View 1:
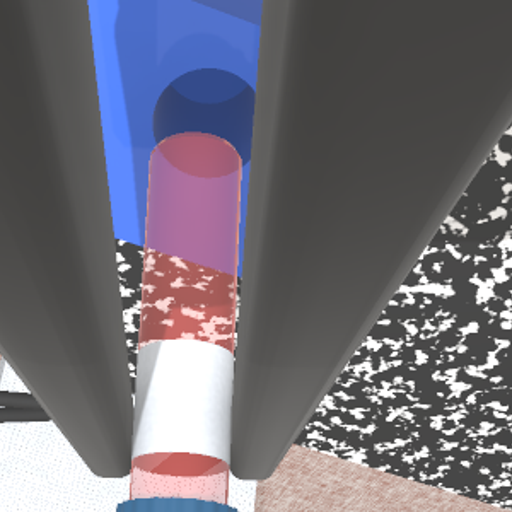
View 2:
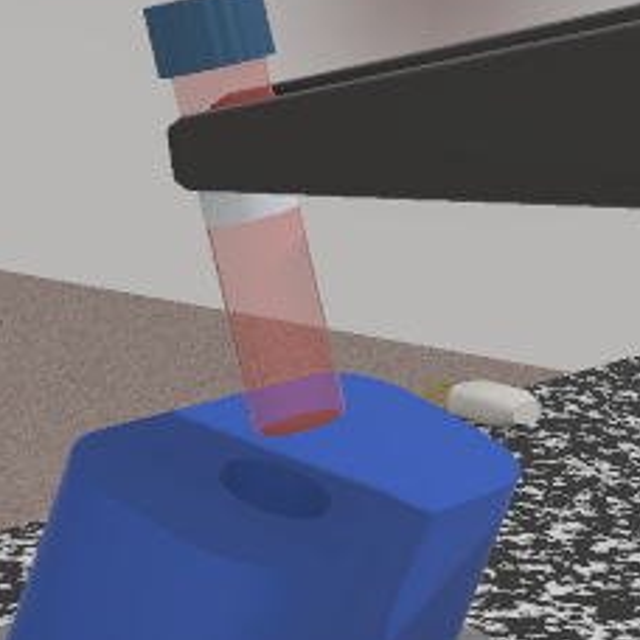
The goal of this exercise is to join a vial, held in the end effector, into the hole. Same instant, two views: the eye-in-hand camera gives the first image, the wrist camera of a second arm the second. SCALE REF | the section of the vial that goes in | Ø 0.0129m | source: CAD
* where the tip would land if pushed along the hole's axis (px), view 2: x=278, y=484

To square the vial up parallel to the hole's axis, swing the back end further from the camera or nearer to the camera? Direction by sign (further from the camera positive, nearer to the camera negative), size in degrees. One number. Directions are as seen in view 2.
-8

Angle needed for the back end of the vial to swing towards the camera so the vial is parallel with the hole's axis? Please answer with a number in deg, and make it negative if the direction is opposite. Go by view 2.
+8
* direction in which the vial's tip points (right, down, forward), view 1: [0.05, -0.98, 0.20]

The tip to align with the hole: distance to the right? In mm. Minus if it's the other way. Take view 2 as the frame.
-0.2

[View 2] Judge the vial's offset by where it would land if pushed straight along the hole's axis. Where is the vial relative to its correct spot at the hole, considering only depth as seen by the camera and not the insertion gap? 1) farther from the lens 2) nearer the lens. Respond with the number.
1

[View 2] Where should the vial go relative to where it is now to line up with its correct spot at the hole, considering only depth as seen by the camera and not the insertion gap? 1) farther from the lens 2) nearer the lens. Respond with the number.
2
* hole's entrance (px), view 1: x=208, y=125
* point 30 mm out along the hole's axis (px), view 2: x=345, y=294
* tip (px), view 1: x=196, y=155
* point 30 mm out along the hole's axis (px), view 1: x=207, y=229
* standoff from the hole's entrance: 9.6 mm
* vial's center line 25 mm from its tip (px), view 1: x=187, y=322
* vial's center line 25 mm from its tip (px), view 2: x=260, y=249
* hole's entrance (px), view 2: x=275, y=488
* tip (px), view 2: x=300, y=423
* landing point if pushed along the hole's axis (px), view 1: x=197, y=125
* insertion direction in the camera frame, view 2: [-0.35, 0.92, 0.18]

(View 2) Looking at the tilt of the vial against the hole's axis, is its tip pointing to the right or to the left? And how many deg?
32 deg right

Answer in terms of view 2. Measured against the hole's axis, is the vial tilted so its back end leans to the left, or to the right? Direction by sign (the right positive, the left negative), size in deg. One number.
-32
